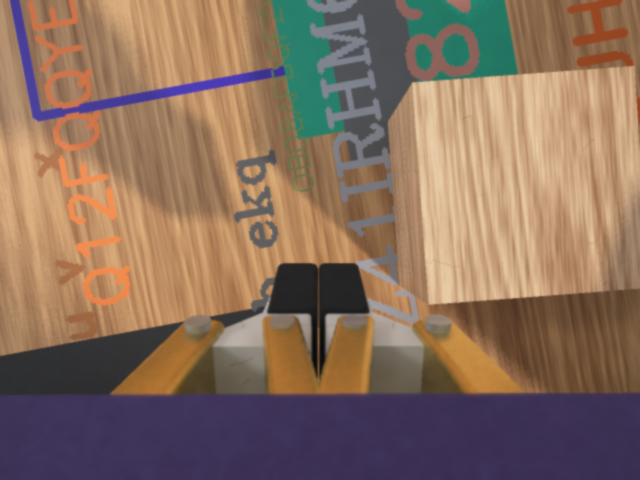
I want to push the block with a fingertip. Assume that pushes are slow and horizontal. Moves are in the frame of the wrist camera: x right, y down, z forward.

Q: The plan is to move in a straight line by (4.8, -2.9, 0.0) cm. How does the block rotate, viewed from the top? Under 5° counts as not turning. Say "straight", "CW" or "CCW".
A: straight

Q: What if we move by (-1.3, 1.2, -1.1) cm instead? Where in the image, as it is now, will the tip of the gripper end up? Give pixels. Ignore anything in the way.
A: (264, 360)

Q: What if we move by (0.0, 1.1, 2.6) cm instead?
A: (318, 328)

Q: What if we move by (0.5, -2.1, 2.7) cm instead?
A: (334, 227)
